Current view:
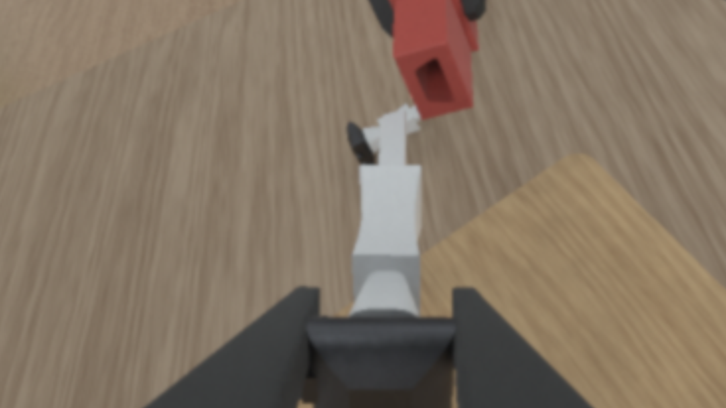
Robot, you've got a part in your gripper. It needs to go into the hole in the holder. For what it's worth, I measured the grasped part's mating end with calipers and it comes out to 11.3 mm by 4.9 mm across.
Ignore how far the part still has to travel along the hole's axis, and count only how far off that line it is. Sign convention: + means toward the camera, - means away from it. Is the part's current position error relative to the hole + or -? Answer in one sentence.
The error is -.
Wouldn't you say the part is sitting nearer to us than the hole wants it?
No
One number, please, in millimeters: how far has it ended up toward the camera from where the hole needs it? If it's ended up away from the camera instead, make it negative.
-11.0 mm
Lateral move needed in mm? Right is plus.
7.5 mm
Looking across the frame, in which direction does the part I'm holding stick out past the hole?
To the left.
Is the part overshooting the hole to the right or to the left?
left
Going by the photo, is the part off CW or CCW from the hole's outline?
It's off 19° CW.
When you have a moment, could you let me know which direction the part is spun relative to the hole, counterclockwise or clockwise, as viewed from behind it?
Clockwise
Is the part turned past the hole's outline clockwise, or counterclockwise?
clockwise
